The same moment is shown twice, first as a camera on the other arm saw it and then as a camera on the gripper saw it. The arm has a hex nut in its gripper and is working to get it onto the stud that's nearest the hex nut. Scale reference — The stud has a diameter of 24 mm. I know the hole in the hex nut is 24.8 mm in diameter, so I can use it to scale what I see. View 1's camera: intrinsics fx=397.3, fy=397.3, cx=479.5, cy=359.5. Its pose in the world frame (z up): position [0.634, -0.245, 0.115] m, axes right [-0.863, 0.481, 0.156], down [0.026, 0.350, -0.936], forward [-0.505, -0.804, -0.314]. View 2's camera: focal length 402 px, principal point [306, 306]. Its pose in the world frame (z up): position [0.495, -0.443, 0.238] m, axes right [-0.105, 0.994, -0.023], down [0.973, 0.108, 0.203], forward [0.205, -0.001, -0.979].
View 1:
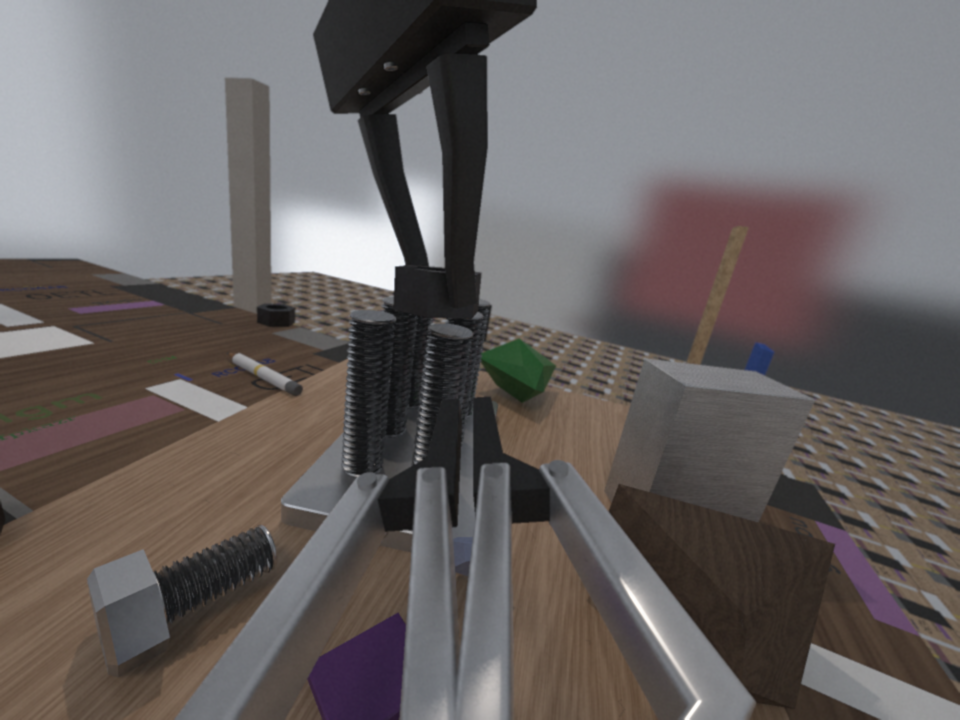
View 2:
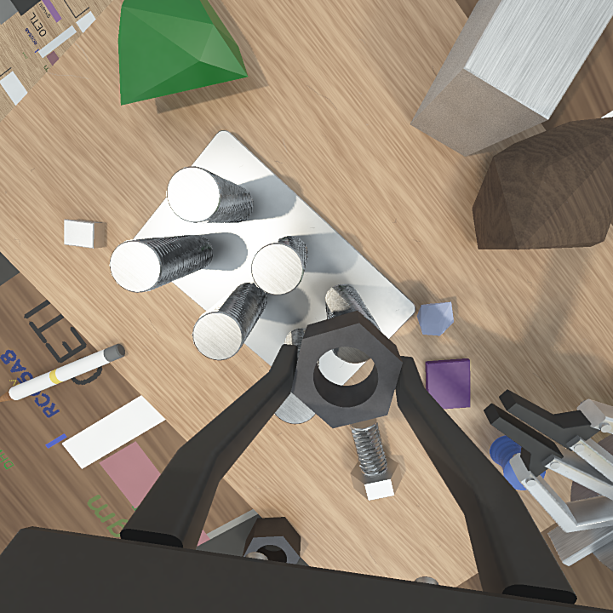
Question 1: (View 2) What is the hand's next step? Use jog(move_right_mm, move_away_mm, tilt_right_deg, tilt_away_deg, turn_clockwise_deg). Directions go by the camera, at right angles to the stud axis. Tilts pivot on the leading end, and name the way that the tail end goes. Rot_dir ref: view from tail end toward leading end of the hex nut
jog(6.5, -4.6, 4, 0, 0)

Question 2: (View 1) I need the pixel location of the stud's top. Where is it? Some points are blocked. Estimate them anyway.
[451, 329]

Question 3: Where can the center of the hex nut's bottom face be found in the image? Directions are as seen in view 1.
[437, 311]

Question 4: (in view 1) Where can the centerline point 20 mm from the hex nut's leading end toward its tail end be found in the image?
[440, 270]

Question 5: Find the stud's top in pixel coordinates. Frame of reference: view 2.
[355, 339]

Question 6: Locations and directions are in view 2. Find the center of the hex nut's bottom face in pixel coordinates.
[345, 358]

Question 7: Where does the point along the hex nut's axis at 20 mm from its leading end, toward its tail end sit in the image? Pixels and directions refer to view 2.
[345, 377]

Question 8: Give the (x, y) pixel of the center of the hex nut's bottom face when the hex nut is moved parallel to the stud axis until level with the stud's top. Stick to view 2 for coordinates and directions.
[344, 352]

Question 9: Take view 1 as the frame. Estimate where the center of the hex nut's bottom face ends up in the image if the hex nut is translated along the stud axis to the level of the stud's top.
[435, 326]

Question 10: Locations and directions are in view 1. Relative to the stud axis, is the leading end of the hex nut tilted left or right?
right

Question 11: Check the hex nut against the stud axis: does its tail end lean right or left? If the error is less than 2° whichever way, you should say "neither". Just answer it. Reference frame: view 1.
left
